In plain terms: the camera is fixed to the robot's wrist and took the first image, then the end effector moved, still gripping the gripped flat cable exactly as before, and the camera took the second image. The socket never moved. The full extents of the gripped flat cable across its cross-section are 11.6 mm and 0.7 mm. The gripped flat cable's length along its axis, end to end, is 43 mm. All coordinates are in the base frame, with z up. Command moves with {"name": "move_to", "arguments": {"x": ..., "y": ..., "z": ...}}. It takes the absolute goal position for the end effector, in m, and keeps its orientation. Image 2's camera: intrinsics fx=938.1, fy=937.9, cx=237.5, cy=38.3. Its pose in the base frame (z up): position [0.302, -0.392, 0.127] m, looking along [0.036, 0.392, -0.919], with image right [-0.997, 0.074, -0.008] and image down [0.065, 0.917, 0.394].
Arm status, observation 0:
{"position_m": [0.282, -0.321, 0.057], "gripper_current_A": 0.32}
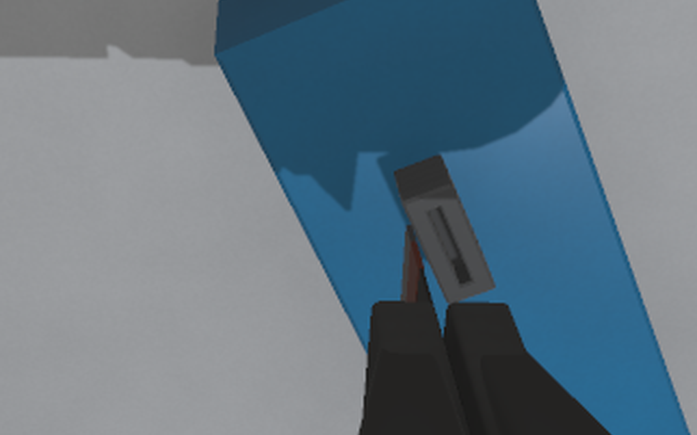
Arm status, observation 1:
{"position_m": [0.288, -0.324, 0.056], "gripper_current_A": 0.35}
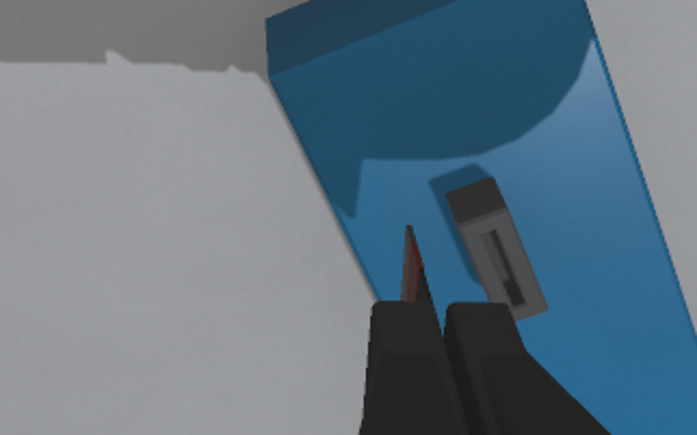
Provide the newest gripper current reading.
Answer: 0.35 A
